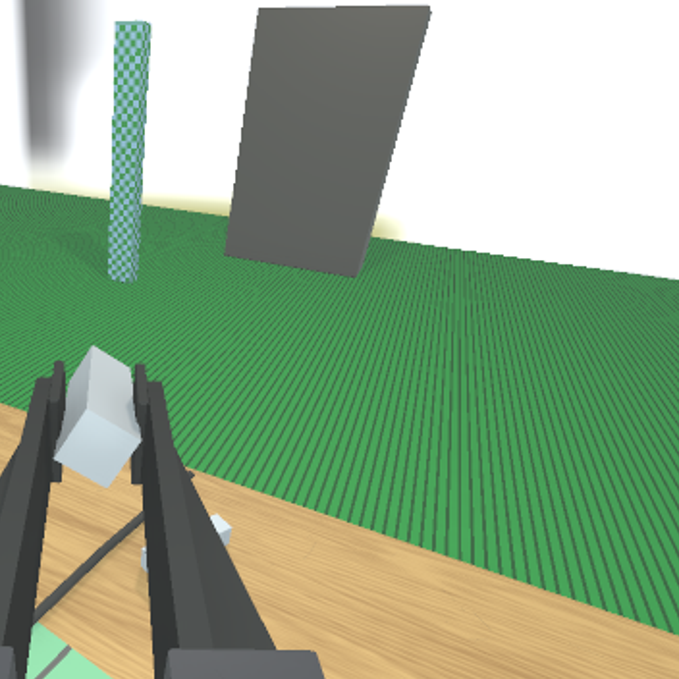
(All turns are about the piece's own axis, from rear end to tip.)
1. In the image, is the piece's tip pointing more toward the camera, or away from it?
away

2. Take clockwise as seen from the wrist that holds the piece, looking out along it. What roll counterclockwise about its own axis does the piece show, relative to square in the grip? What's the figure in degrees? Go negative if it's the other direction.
-30

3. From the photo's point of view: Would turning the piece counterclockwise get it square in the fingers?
yes

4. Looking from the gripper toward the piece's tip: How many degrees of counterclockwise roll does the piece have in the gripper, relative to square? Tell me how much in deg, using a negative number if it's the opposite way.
-30

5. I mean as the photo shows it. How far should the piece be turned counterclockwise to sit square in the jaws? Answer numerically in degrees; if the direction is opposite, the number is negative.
30
